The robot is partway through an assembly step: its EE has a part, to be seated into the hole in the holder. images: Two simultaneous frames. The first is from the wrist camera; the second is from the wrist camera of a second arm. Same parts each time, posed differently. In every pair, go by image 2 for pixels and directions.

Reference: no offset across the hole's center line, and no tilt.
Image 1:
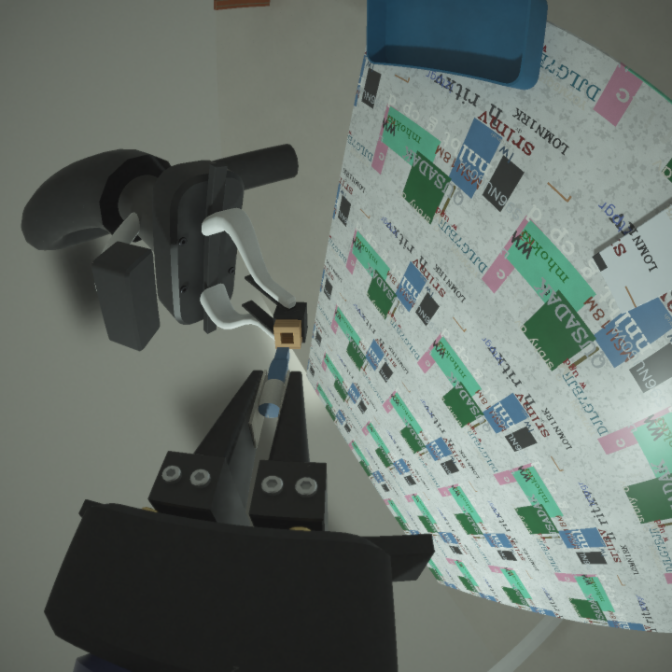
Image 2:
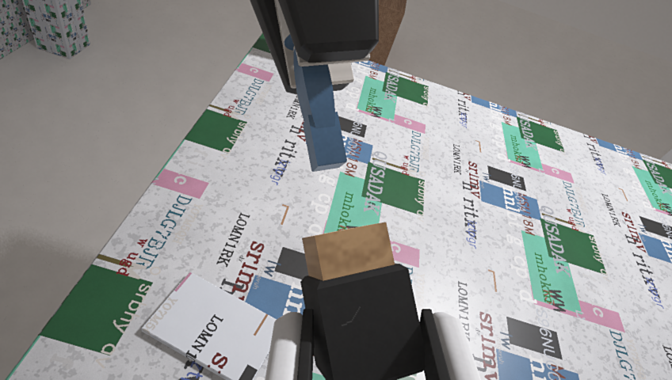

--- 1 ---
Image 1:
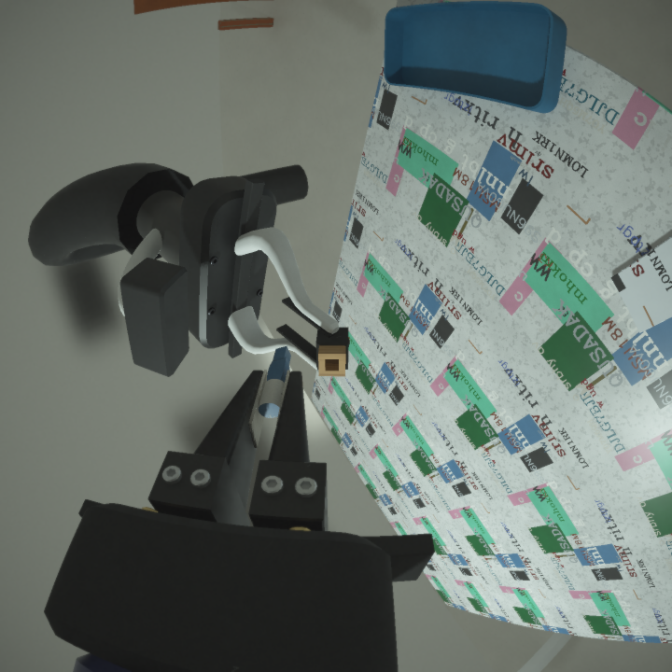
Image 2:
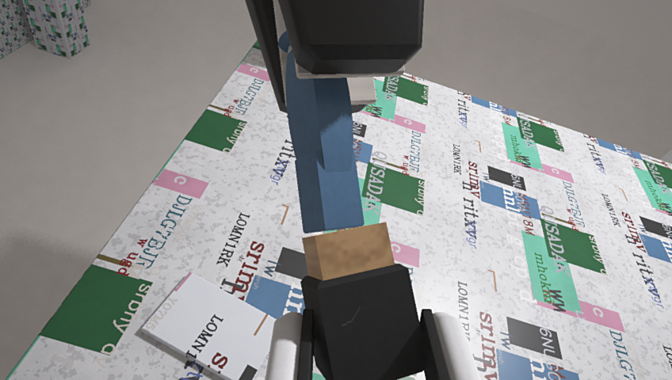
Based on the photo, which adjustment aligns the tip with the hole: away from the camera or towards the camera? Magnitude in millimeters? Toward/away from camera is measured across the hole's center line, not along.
away, 22 mm

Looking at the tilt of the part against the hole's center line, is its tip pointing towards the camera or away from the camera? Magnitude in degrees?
towards, 1 deg

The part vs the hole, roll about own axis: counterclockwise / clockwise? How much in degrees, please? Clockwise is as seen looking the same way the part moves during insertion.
counterclockwise, 17 deg

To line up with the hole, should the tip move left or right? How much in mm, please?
right, 1 mm

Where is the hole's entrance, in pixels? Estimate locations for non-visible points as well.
(341, 230)

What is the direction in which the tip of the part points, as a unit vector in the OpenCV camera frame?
[0.13, 0.99, -0.10]
